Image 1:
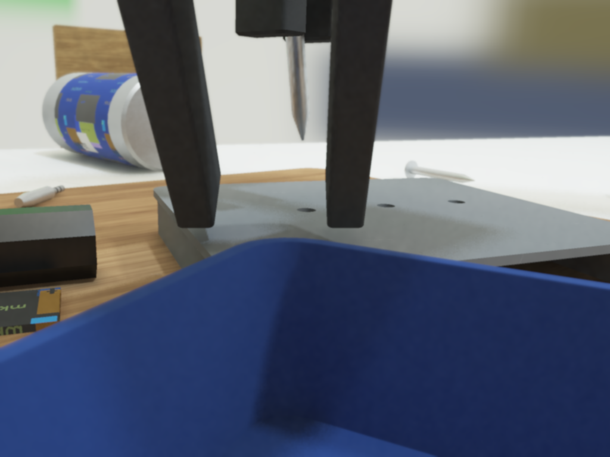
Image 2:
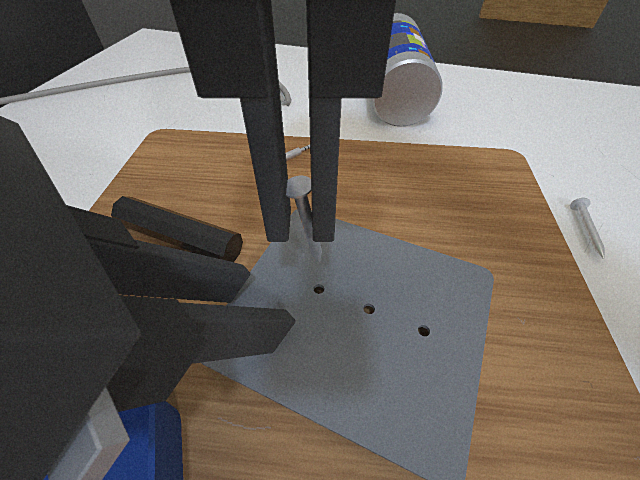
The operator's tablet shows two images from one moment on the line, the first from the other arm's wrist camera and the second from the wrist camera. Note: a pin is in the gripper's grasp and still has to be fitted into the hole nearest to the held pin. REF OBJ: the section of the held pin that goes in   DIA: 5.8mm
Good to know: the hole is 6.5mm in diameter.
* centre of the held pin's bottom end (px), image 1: (302, 140)
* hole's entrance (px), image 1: (306, 209)
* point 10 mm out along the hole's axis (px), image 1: (307, 180)
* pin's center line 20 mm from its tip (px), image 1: (297, 77)
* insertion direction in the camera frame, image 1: [-0.03, 0.97, 0.23]
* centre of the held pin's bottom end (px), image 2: (319, 261)
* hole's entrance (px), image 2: (318, 288)
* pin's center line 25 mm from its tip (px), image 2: (310, 231)
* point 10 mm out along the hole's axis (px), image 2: (318, 279)
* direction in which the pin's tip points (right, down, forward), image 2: [0.16, 0.63, 0.76]
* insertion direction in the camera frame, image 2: [0.00, 0.64, 0.77]
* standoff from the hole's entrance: 22.8 mm
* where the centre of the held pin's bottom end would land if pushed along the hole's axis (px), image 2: (319, 284)
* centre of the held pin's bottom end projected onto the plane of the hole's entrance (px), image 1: (300, 208)
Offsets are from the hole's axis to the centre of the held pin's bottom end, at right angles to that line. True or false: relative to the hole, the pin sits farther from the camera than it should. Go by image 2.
True
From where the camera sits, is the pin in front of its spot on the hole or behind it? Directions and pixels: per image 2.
behind
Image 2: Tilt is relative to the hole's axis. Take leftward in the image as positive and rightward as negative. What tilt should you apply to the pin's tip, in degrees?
9°
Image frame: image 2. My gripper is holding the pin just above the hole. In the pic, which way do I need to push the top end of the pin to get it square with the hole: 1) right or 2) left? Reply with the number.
1
